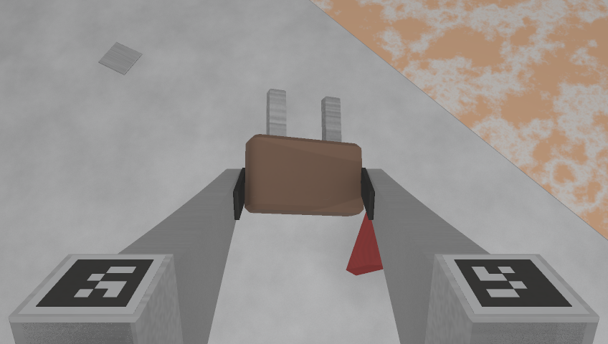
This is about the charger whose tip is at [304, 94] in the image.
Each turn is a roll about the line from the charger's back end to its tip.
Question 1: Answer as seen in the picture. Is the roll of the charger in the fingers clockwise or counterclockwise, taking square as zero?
clockwise
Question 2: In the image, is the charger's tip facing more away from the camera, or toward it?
away
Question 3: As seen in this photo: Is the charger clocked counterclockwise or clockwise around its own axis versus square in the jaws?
clockwise
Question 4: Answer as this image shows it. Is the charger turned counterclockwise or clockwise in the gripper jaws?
clockwise
